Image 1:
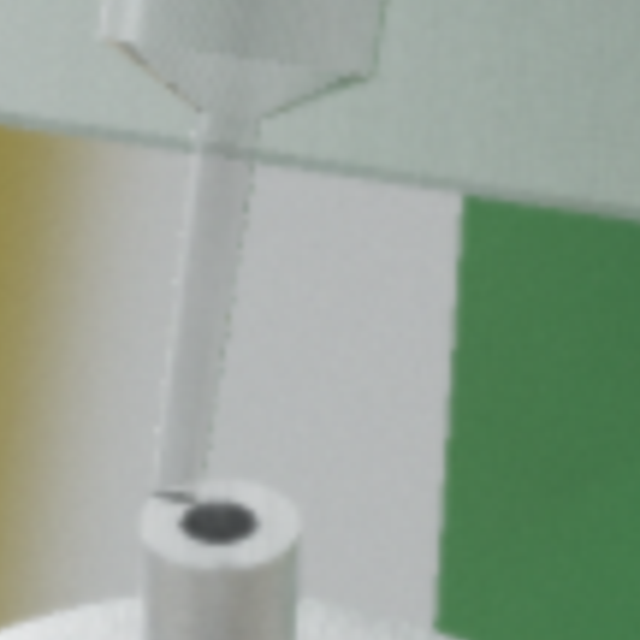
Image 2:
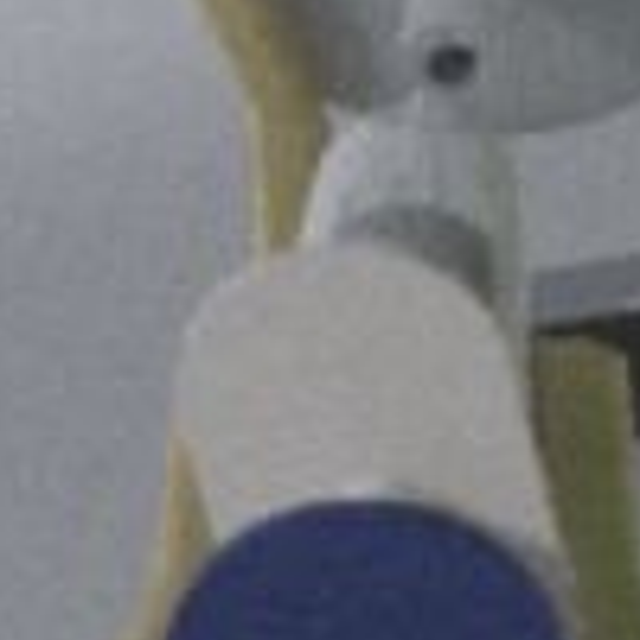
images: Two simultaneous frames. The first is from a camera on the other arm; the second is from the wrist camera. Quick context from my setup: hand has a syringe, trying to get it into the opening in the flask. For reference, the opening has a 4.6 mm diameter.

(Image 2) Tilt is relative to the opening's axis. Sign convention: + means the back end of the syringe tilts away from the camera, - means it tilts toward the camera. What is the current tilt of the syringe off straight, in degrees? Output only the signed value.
-22

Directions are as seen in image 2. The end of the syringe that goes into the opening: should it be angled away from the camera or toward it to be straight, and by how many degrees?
Toward the camera, 22°

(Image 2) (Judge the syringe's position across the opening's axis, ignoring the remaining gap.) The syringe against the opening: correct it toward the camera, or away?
toward the camera

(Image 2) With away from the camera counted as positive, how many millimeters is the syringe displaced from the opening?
2.2 mm

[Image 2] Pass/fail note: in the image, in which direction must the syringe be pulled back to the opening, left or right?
Right

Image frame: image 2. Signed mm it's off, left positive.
1.7 mm
